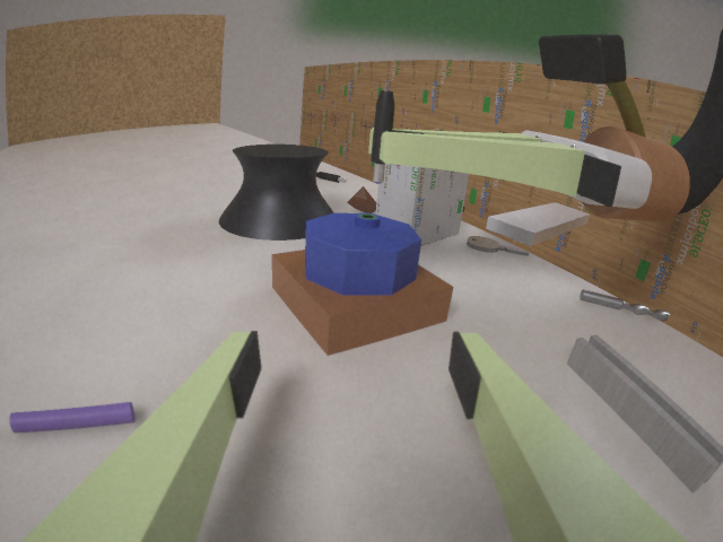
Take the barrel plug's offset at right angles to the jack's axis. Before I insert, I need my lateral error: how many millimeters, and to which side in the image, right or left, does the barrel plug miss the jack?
3.6 mm, right

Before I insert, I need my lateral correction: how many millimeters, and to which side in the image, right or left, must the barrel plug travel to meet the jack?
3.6 mm, left
